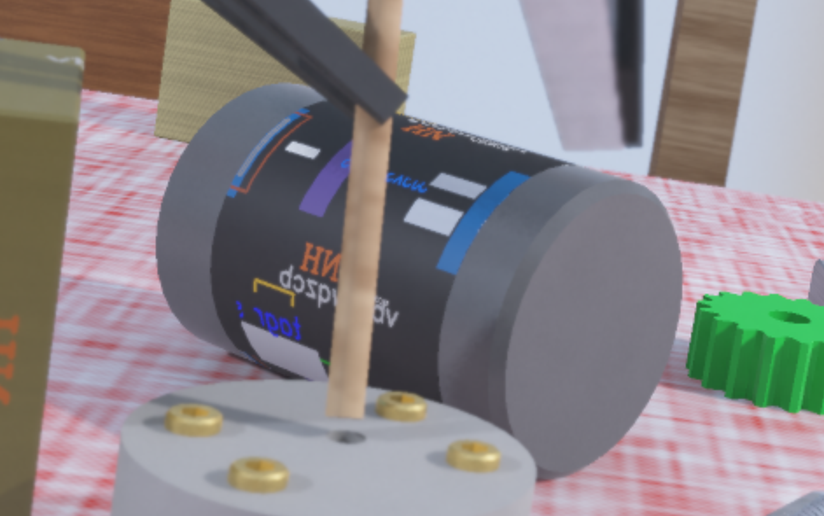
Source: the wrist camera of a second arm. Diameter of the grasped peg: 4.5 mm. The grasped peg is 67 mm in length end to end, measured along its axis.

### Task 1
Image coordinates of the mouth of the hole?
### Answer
(345, 436)
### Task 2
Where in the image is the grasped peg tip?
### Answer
(344, 417)
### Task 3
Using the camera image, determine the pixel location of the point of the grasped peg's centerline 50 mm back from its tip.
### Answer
(384, 12)
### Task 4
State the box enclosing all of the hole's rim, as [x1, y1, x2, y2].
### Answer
[325, 429, 366, 444]
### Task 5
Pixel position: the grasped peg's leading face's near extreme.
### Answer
(343, 417)
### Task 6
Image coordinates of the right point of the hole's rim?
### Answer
(366, 439)
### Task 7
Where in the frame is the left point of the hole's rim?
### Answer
(325, 434)
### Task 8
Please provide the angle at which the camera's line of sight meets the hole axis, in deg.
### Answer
71°
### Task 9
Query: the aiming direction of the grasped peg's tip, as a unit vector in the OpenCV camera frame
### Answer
[-0.06, 0.98, -0.19]
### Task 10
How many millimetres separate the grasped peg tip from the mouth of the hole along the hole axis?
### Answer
2.4 mm
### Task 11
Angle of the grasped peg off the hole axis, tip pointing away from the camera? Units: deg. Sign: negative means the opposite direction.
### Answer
-20
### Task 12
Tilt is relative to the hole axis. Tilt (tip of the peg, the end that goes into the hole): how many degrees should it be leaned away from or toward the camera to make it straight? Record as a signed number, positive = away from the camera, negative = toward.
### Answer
20°
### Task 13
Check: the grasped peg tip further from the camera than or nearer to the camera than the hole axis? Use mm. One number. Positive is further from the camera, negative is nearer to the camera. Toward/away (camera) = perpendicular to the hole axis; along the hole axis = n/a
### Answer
-0.1
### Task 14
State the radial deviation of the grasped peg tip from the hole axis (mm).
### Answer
0.6 mm
